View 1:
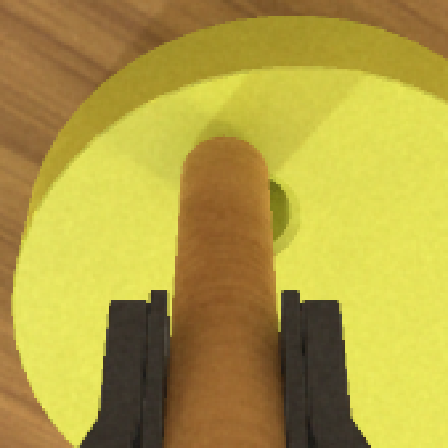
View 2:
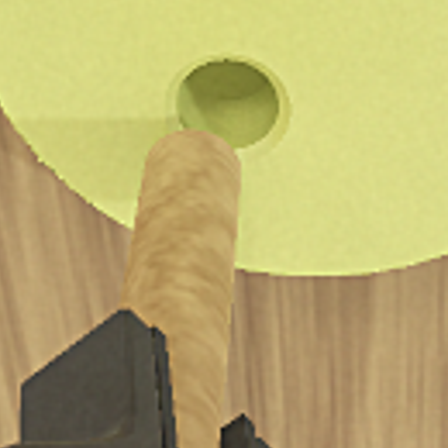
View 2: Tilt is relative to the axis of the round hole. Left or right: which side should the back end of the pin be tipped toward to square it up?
Right
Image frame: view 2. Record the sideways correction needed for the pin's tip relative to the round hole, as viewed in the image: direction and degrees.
Left, 2°
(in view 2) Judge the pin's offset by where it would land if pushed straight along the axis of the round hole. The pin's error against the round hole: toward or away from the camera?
Away
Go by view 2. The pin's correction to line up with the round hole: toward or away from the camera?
Toward
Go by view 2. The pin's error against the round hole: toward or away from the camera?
Away
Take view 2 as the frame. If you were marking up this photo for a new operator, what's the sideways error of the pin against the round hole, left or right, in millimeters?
Left, 4 mm
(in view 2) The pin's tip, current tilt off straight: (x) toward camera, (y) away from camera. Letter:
x
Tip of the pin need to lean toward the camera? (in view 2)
No
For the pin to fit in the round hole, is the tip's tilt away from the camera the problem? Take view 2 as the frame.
No
